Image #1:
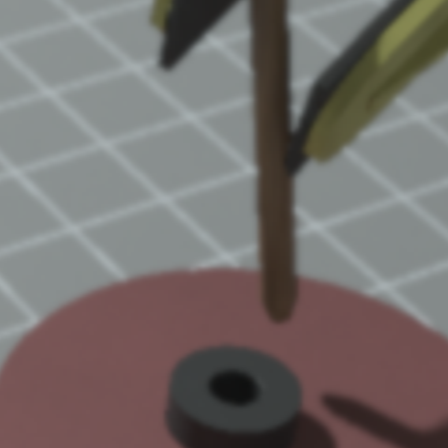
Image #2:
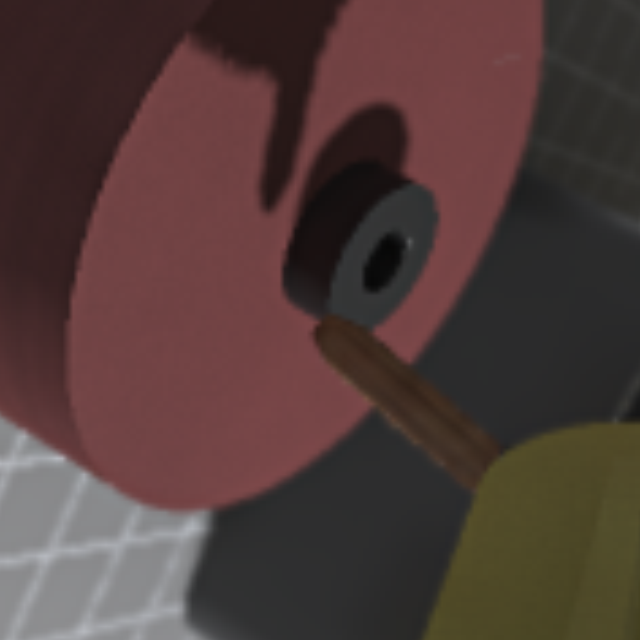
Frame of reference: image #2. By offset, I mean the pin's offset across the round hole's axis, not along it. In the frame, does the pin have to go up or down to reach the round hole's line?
It has to go up in the frame.

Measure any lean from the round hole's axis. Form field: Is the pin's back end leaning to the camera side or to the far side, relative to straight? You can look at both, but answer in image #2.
The back end leans 5° to the far side.

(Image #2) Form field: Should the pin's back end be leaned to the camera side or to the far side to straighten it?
The back end should be leaned 5° to the camera side.

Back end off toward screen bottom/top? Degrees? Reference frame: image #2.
Toward screen bottom, 11°

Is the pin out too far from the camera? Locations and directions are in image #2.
No
